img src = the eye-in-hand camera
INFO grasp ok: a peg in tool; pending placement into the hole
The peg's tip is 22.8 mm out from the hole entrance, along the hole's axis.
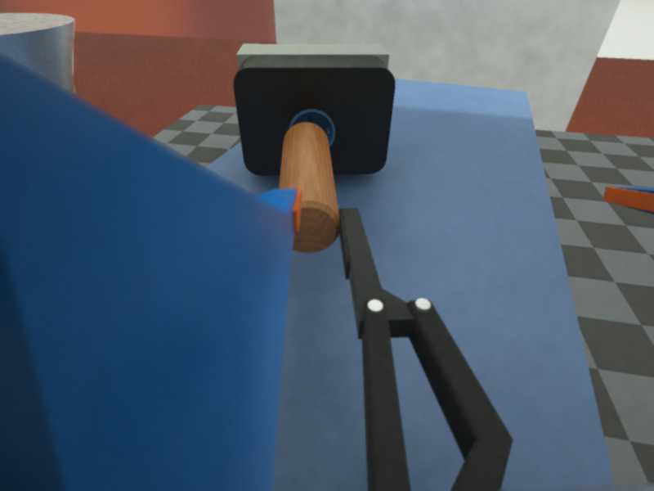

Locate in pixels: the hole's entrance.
(312, 133)
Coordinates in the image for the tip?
(305, 143)
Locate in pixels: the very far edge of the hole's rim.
(312, 152)
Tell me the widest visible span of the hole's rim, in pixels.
42
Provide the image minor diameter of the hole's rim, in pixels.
41
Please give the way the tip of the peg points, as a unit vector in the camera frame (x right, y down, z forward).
[-0.05, -0.62, 0.78]
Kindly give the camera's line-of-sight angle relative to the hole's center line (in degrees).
21.4
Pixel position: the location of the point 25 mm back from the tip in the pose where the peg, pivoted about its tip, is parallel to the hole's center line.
(306, 160)
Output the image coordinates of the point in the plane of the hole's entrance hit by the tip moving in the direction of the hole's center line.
(305, 129)
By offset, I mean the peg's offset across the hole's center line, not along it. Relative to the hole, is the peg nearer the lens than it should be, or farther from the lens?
Nearer
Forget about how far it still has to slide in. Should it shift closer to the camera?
No
